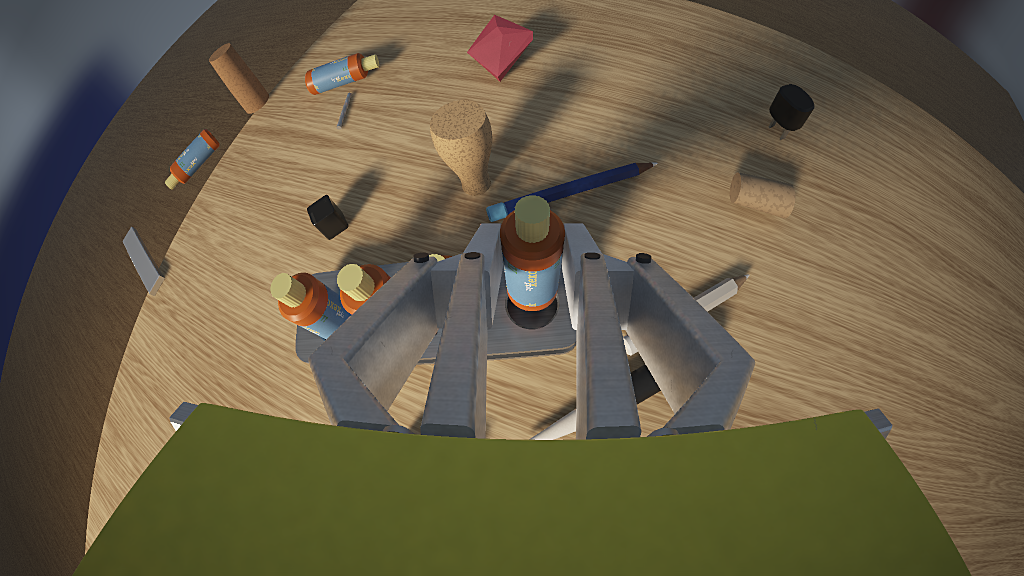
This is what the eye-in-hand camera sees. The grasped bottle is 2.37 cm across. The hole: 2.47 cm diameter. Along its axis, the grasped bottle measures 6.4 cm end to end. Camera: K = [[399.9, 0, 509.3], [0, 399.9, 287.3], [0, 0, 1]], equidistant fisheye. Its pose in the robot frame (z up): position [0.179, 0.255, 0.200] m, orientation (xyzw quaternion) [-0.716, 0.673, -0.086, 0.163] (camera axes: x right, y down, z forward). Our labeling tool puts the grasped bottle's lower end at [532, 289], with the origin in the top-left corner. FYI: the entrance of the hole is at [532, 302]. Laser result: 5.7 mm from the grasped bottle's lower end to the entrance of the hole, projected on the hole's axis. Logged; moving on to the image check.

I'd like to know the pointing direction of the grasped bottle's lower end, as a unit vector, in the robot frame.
[-0.08, 0.04, -1.00]
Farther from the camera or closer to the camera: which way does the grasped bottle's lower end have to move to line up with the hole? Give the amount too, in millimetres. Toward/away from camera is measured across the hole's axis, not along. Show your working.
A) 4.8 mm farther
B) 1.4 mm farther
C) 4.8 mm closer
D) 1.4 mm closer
Lower end at [532, 289], hole at [532, 302]
Gap along the axis ≈ 5.7 mm
Pushed straight in, it lands at [532, 293]
Its miss has a component of 9.3 px farther from the camera
Scale that way ≈ 1.95 px/mm
Offset = 9.3 / 1.95 = 4.8 mm
Final answer: C
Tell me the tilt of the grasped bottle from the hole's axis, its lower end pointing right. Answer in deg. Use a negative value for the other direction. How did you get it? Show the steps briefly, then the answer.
Lower end at [532, 289]
50 mm back along its center line: [532, 231]
If it were straight, that would be at [526, 241]
The difference has a component of 7.5 px right
At about 2.78 px/mm, that's 7.5 / 2.78 = 2.7 mm
Its upper end leans asin(2.7 / 50) = 3° that way, so its lower end points left
Final answer: -3
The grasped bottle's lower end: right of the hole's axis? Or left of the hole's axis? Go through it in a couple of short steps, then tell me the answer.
Lower end at [532, 289], hole at [532, 302]
Gap along the axis ≈ 5.7 mm
Pushed straight in, it lands at [532, 293]
Its miss has a component of 2.0 px right
Scale that way ≈ 2.06 px/mm
Offset = 2.0 / 2.06 = 1.0 mm
Final answer: right
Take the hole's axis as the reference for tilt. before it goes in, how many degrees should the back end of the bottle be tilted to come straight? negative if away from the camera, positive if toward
+4°
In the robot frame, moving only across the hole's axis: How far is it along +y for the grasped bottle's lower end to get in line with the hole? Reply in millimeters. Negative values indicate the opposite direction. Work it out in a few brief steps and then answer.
Move right ≈ -1.0 mm, along [0.18, -0.98, 0.00]
Move farther from the camera ≈ -4.8 mm, along [0.98, 0.18, 0.00]
y: -1.0 × -0.98 + -4.8 × 0.18 = 0.1 mm
Final answer: 0.1
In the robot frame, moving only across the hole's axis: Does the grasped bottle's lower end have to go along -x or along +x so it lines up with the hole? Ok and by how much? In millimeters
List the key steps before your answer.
Move right ≈ -1.0 mm, along [0.18, -0.98, 0.00]
Move farther from the camera ≈ -4.8 mm, along [0.98, 0.18, 0.00]
x: -1.0 × 0.18 + -4.8 × 0.98 = -4.9 mm
Final answer: 4.9 mm -x
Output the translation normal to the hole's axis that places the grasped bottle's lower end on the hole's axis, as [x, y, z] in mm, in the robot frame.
[-4.8, 0.1, 0.0]
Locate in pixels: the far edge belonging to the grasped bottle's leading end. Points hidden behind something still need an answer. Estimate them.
[529, 271]
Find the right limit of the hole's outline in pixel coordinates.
[557, 299]
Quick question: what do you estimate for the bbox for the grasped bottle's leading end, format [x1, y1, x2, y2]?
[511, 270, 553, 308]
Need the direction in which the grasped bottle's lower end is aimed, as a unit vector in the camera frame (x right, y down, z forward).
[0.05, 0.42, 0.91]
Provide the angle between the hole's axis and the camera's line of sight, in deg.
18
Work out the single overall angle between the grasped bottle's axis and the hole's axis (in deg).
5
